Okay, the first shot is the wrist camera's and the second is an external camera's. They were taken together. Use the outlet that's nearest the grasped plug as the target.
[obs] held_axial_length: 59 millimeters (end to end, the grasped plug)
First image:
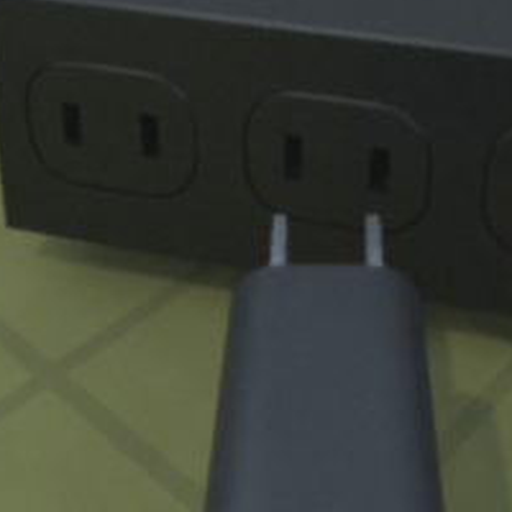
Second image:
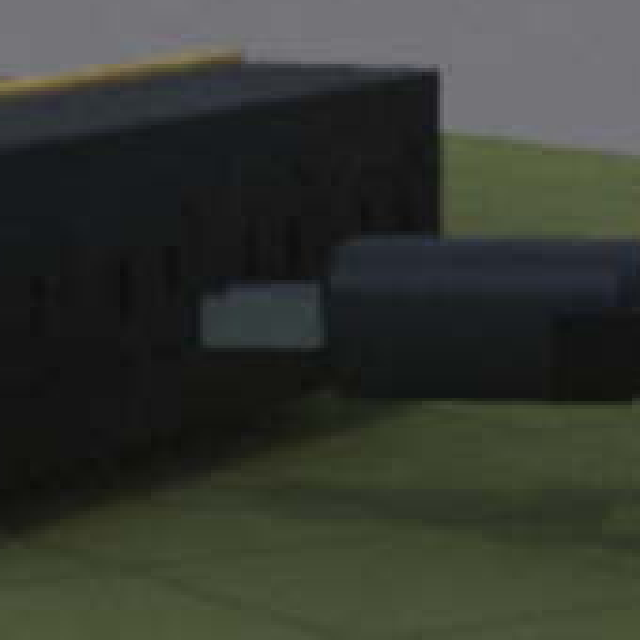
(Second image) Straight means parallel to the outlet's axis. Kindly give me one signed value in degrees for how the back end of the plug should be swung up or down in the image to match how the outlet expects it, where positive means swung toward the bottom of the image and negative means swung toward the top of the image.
+3°
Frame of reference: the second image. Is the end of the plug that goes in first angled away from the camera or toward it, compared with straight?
toward
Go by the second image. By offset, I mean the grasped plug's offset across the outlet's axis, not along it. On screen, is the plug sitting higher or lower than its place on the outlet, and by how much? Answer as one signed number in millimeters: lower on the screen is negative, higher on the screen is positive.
-4.2 mm
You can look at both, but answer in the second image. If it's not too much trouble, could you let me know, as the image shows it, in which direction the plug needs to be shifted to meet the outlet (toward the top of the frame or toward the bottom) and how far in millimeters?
Toward the top of the frame, 4.2 mm
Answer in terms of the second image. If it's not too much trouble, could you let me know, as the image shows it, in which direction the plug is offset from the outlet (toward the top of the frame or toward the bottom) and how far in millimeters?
Toward the bottom of the frame, 4.2 mm
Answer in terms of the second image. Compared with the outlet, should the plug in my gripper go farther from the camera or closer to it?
It should go closer to the camera.
